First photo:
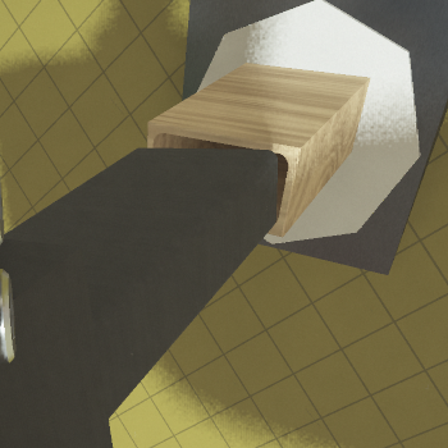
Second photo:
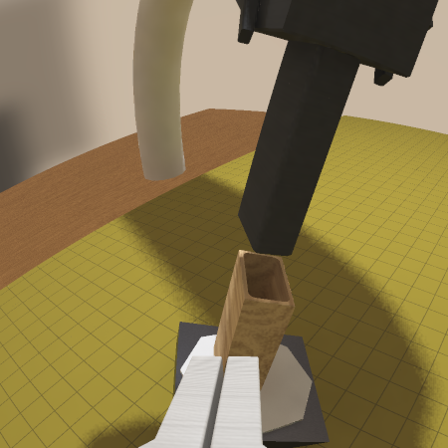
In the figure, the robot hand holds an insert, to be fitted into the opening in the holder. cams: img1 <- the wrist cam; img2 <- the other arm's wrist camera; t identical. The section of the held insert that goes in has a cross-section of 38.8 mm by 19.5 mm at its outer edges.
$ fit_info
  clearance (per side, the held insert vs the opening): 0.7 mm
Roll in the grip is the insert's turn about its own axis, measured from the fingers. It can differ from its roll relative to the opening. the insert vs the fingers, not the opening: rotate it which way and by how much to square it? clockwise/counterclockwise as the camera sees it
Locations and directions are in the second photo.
clockwise, 9°
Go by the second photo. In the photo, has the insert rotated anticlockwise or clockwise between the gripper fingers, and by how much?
It has rotated 9° anticlockwise between the fingers.
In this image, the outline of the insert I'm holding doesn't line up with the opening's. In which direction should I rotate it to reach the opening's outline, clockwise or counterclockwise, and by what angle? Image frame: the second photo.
Clockwise, 9°.
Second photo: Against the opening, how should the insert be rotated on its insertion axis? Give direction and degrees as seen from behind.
Clockwise 9°
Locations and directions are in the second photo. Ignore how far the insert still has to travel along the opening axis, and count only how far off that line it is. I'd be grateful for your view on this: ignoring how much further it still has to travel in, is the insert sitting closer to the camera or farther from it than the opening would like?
farther
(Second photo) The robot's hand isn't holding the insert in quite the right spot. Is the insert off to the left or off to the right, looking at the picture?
It's off to the left.
